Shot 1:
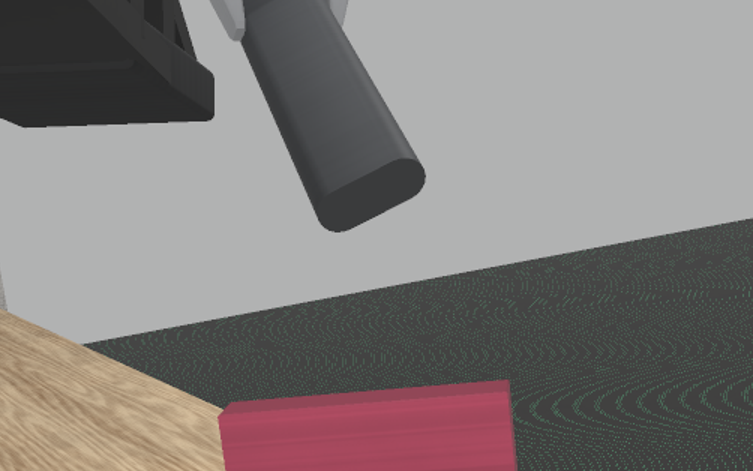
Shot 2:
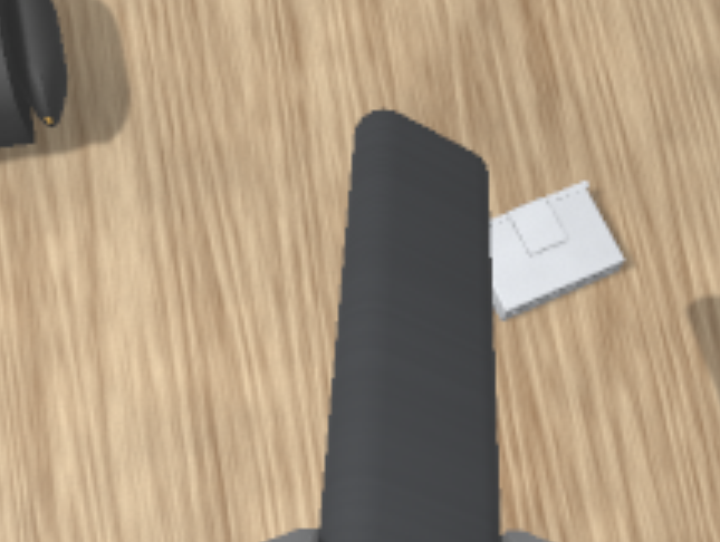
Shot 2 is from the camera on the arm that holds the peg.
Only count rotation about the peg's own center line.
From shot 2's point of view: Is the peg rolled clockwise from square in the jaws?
yes
